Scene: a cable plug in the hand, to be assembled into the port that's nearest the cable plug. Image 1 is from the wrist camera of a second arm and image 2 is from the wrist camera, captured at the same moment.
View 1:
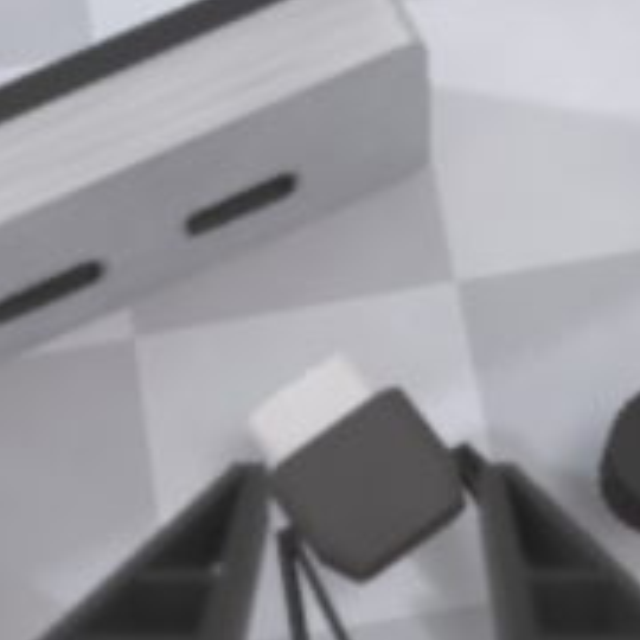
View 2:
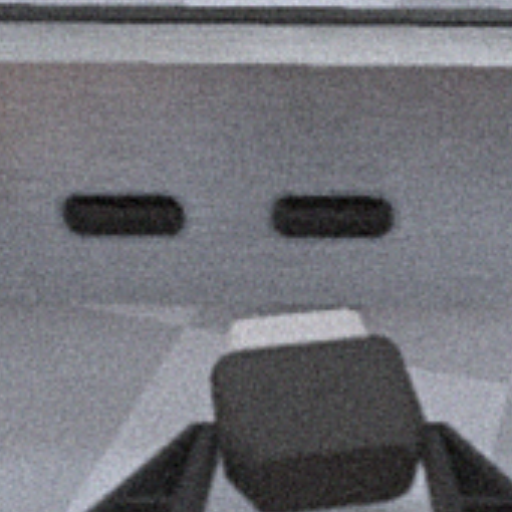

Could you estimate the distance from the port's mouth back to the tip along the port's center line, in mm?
32.2
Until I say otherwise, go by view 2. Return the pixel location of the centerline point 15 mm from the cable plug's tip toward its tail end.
(313, 402)
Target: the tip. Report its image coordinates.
(294, 334)
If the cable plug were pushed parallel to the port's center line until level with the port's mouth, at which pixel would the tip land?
(299, 213)
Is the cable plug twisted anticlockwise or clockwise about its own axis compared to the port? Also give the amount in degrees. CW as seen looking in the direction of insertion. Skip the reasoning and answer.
1° anticlockwise
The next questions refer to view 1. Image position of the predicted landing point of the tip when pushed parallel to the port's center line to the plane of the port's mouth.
(210, 216)
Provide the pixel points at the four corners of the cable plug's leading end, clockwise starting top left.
(241, 418), (345, 346), (348, 363), (248, 433)
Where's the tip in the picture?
(296, 390)
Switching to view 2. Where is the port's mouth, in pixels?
(332, 217)
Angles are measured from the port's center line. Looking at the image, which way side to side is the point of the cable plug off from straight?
Left
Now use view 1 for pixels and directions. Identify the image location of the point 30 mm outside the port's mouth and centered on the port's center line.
(321, 365)
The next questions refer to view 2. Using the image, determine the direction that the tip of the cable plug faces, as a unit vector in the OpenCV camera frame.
[-0.18, -0.64, 0.75]
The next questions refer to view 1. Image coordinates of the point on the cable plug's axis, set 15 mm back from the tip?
(354, 466)
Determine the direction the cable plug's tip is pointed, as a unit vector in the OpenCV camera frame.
[-0.59, -0.76, 0.26]
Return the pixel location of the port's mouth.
(241, 204)
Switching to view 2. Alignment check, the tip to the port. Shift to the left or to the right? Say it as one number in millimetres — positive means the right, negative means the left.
5.2
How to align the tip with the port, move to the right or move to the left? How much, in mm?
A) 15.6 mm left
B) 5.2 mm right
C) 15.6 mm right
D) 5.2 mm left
B
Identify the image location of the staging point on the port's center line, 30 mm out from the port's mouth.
(332, 329)
